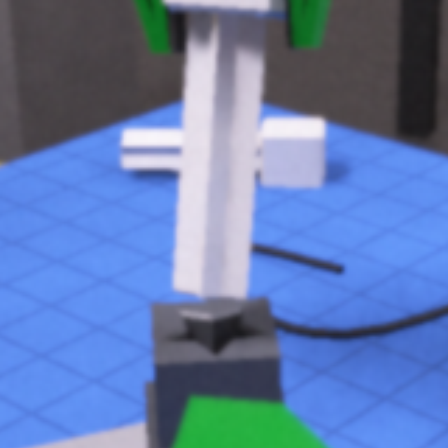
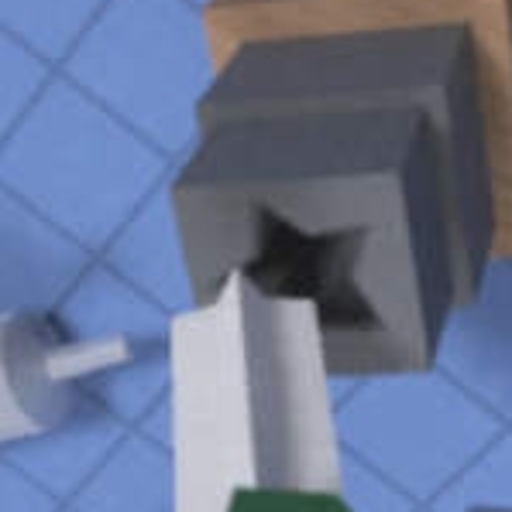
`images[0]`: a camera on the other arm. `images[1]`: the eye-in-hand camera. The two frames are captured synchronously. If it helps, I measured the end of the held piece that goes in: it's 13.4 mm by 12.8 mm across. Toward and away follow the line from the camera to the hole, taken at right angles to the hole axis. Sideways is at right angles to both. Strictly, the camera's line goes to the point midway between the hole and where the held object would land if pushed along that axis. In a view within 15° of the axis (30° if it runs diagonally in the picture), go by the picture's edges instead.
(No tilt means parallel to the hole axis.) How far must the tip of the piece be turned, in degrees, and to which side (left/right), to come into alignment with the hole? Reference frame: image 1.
6 degrees, right

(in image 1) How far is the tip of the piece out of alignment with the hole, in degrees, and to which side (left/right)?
6 degrees, left

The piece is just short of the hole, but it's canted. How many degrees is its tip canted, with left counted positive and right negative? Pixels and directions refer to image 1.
+6°

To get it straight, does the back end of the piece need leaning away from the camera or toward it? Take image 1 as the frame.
Toward the camera

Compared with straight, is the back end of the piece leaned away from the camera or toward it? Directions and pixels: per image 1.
Away from the camera

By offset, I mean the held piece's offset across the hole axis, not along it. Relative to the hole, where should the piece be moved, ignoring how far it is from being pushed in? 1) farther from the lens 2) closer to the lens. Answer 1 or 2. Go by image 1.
1
